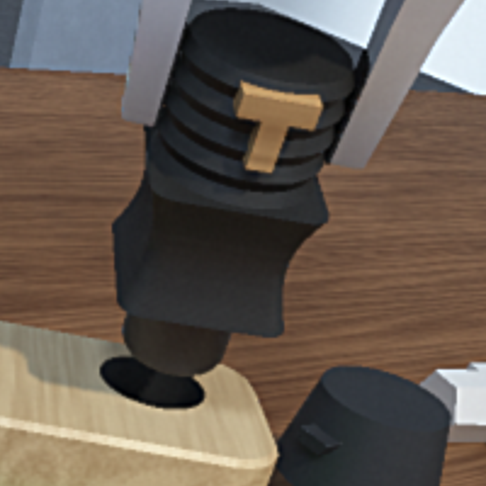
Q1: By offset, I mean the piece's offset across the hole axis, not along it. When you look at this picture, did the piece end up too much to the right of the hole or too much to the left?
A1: right
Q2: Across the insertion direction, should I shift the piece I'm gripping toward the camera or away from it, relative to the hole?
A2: I should shift it away from the camera.
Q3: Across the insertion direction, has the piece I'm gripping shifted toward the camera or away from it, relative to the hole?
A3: It has shifted toward the camera.
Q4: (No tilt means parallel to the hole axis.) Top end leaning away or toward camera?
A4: toward
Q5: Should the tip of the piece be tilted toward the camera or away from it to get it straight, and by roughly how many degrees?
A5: Toward the camera, 12°
